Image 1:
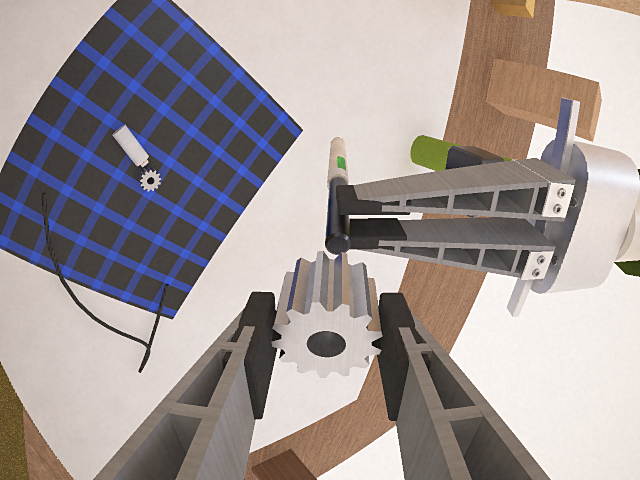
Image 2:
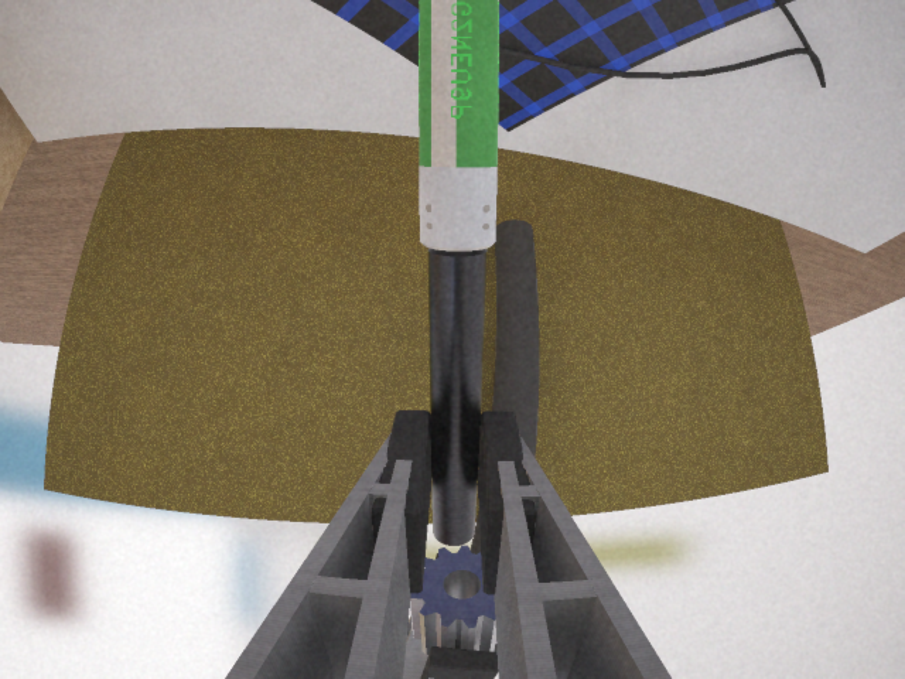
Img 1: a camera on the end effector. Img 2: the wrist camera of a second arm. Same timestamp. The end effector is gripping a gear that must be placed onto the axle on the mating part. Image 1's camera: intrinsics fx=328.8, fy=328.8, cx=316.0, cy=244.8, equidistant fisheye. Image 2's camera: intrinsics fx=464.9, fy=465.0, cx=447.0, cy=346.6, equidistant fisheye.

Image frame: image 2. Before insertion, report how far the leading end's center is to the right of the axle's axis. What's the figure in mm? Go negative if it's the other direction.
2.5

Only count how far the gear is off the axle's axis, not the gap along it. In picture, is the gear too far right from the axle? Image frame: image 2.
Yes

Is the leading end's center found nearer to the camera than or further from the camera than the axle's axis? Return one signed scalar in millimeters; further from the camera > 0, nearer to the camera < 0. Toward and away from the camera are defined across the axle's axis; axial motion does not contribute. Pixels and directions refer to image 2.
2.7

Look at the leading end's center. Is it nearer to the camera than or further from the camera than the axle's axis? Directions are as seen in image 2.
further

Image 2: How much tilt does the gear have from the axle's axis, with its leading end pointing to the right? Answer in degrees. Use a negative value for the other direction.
0

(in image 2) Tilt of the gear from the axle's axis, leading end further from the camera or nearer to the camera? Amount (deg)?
0 deg
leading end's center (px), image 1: [328, 290]
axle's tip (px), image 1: [337, 245]
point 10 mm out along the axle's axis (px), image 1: [337, 259]
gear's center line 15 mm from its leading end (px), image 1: [327, 322]
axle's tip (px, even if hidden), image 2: [453, 533]
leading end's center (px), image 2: [461, 584]
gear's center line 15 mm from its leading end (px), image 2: [460, 611]
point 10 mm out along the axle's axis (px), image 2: [453, 559]
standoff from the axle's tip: 24.9 mm
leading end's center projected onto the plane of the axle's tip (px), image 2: [464, 526]
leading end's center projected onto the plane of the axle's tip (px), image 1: [330, 250]

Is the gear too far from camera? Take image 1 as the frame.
Yes

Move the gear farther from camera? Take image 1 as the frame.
No
